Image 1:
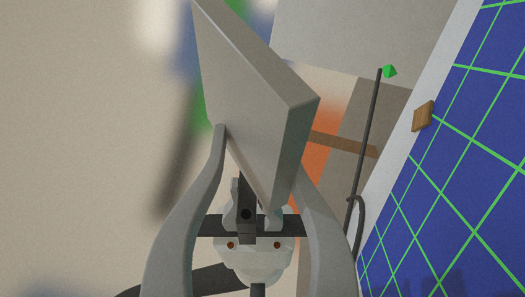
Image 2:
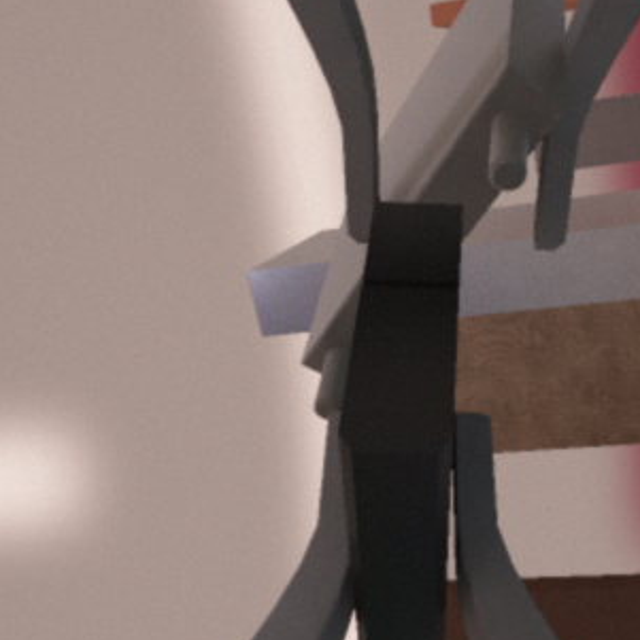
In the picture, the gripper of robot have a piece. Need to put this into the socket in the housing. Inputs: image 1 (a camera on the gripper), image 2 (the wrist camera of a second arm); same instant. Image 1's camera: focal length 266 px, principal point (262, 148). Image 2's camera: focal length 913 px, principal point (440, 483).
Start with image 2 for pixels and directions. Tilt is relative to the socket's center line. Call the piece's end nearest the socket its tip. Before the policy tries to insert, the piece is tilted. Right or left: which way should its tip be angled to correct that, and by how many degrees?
Right, 3 degrees
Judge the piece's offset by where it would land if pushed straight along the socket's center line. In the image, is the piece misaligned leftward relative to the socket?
Yes
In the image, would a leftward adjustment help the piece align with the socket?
No
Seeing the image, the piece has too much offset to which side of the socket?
The left
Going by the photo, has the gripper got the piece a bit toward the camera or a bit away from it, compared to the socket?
A bit toward the camera, 5.5 mm.
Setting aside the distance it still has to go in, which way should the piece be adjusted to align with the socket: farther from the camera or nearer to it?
Farther
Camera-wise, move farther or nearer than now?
Farther
